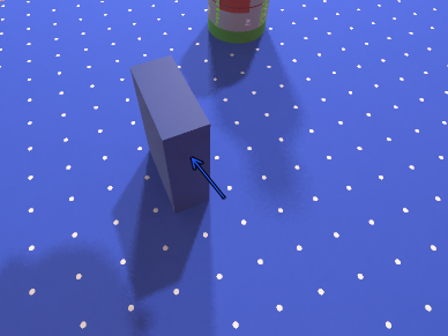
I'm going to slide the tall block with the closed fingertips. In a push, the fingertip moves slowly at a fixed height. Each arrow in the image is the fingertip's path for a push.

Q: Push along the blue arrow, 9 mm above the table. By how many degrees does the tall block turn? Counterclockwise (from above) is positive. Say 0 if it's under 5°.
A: 0
